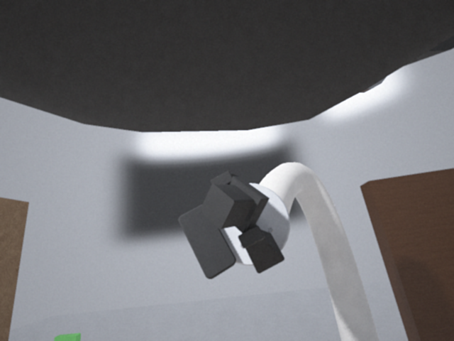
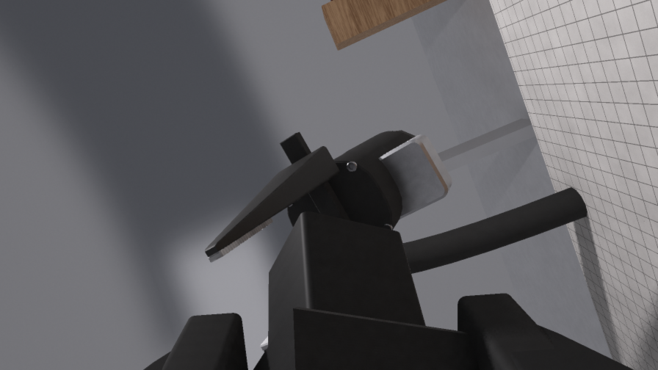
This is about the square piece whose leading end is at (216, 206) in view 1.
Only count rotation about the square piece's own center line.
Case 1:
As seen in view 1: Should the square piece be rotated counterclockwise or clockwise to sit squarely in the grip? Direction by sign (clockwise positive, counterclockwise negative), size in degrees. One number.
26
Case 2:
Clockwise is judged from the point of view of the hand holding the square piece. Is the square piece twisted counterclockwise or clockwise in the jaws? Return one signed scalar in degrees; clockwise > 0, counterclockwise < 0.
26
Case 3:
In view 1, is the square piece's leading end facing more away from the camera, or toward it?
toward
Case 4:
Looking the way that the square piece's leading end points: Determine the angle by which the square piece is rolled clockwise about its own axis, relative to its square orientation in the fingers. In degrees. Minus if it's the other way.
26
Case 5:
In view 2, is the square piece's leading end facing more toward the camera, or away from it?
away
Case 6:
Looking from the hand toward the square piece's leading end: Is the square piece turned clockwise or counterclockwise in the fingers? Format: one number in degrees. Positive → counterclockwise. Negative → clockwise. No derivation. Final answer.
-26
